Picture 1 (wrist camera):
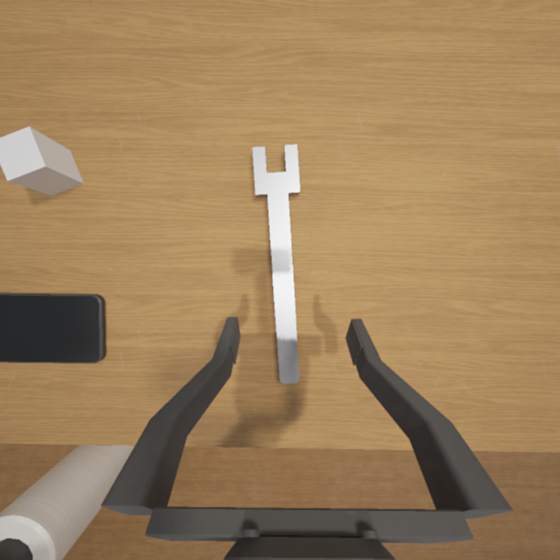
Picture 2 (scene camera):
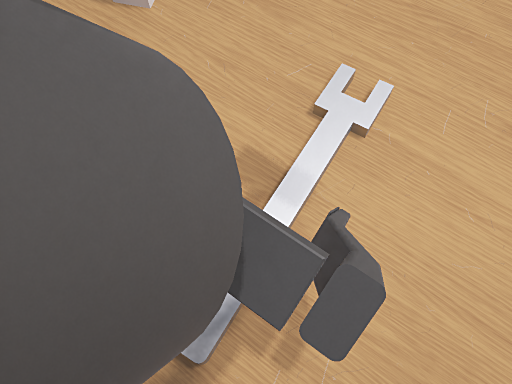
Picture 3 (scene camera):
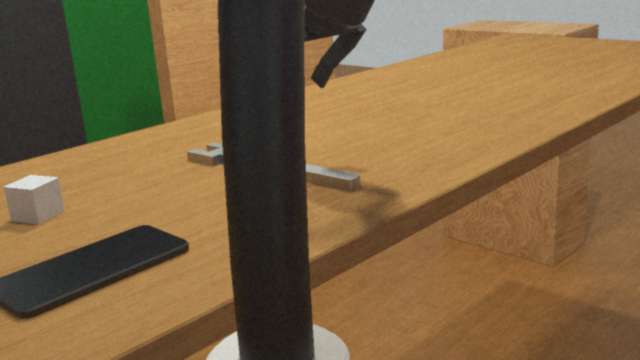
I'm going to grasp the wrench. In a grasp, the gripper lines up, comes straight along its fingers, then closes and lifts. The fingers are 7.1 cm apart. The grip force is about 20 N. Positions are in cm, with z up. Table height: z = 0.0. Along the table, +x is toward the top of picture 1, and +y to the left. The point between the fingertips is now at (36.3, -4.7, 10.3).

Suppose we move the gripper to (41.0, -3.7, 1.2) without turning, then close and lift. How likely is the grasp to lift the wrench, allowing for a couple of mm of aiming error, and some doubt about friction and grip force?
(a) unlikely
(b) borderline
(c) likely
c

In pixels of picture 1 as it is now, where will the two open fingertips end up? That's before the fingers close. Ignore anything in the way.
(246, 261) and (312, 262)

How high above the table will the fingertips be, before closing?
1.2 cm

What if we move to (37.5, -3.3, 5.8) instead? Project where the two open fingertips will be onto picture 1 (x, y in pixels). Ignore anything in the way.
(233, 298) and (315, 300)

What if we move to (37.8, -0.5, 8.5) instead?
(186, 300) and (283, 302)
